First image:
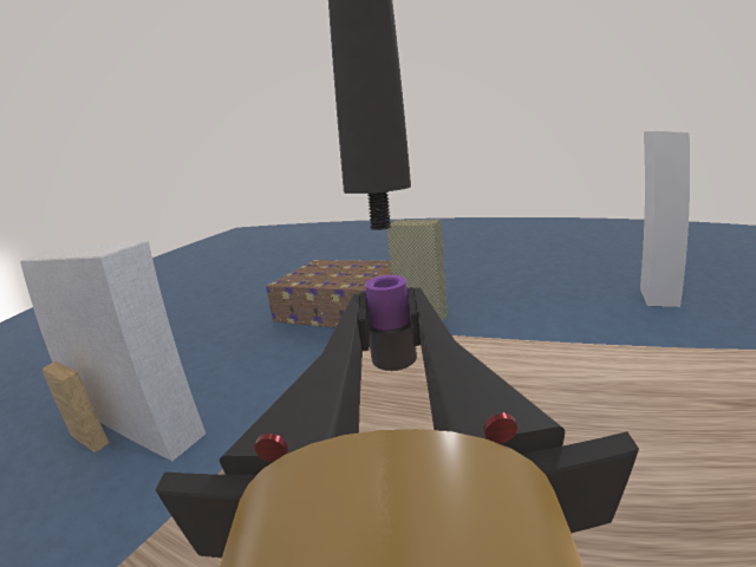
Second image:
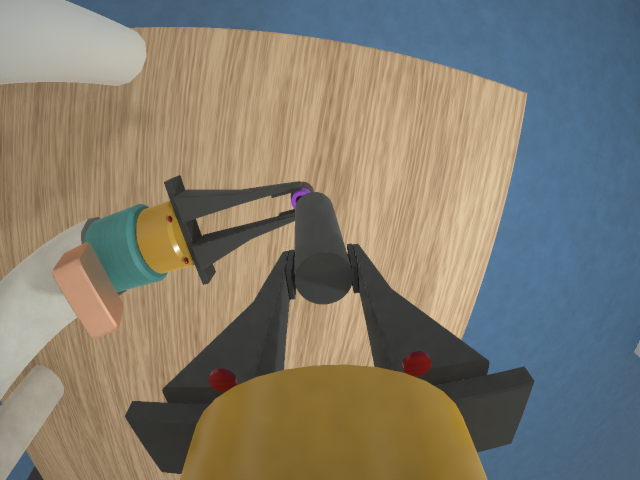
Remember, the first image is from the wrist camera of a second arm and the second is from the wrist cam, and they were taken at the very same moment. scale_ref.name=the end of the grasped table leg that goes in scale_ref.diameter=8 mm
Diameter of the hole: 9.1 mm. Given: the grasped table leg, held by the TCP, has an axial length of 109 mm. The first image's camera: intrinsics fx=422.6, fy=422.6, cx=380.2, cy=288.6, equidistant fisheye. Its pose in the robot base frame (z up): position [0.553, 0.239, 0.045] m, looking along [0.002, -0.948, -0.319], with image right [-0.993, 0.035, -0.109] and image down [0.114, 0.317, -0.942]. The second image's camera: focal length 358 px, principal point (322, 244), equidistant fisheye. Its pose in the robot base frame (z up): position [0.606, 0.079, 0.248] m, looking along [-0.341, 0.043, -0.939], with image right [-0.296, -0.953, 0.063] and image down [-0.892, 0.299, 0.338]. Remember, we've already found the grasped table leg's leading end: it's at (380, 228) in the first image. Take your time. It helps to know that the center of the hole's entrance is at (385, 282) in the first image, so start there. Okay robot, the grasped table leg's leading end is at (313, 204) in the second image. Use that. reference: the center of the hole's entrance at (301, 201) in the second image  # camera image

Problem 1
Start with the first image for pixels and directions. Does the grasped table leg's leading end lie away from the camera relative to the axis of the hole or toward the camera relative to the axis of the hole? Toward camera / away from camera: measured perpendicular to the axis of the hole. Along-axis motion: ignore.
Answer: away
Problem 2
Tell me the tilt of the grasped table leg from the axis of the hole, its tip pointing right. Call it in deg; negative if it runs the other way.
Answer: -1.5
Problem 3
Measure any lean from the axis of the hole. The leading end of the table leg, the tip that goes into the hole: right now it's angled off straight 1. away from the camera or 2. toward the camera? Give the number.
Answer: 2
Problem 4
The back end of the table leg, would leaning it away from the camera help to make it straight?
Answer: No
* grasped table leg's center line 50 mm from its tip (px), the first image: (368, 90)
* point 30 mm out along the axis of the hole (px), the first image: (376, 199)
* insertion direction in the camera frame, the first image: [0.11, 0.92, 0.36]
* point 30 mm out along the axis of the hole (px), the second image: (299, 212)
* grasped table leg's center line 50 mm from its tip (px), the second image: (316, 229)
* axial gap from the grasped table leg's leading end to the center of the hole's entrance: 17.7 mm
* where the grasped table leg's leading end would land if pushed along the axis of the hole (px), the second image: (313, 198)
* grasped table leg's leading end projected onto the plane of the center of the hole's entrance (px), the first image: (386, 273)
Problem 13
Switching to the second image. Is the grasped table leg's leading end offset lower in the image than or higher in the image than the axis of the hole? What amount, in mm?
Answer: higher, 2.0 mm
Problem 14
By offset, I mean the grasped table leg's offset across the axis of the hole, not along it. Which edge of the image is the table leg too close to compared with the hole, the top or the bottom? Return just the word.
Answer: top
